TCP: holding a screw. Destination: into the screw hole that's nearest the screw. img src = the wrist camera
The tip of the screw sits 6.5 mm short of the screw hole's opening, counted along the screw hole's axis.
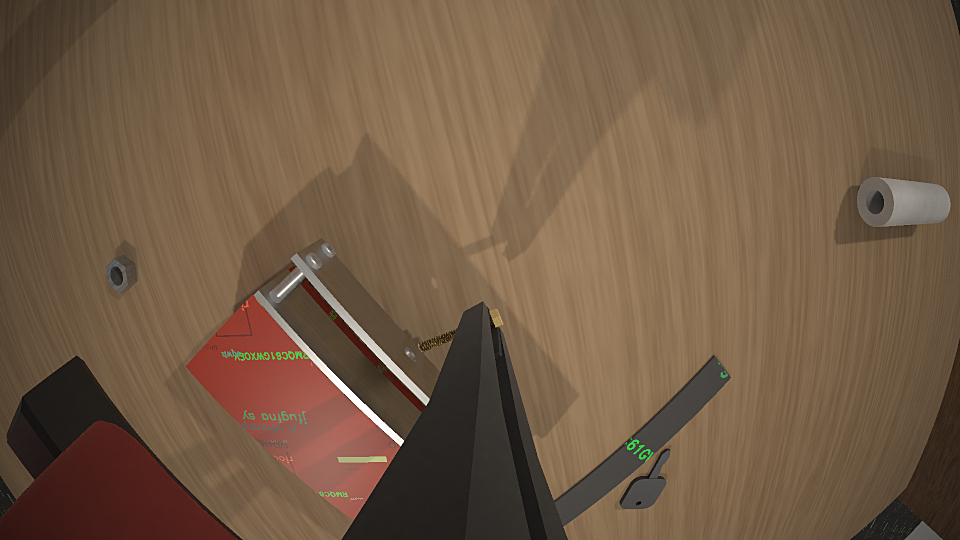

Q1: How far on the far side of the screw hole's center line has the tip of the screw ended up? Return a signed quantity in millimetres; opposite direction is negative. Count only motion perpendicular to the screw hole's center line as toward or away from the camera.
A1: -6
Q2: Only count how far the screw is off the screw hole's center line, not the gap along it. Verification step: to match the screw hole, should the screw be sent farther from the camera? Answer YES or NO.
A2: YES
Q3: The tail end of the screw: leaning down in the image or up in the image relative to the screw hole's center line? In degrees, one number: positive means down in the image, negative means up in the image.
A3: 16
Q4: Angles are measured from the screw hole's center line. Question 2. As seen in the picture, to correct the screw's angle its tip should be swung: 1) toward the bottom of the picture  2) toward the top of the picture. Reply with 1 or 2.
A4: 1
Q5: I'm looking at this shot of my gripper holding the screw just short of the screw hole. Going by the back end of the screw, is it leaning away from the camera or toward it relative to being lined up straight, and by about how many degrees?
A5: Away from the camera, 5°
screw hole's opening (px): (410, 353)
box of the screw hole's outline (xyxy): [405, 348, 414, 359]
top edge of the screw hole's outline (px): (405, 348)
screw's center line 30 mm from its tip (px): (496, 318)
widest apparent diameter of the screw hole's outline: 14 px
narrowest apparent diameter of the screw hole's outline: 5 px
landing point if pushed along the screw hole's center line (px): (406, 357)
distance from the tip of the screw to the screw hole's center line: 6 mm
